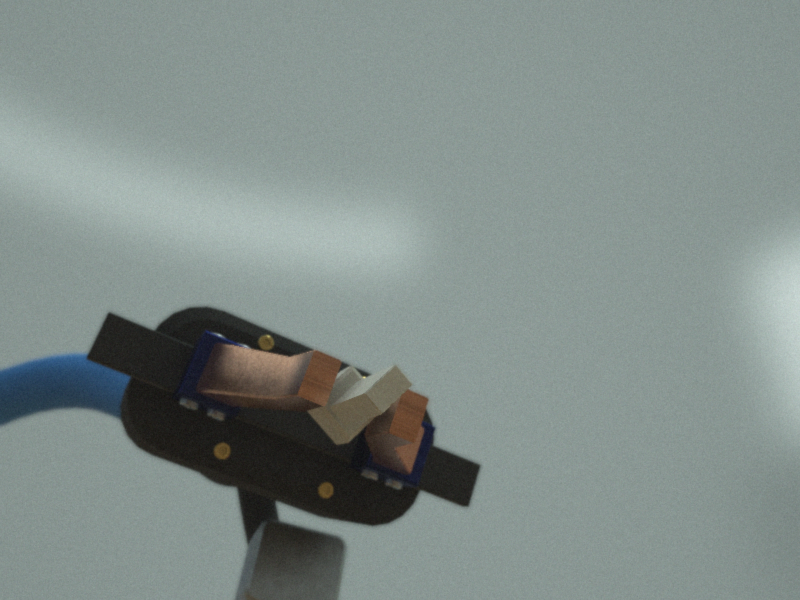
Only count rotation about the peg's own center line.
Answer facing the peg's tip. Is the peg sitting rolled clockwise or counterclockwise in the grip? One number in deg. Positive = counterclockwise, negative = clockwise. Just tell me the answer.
-27
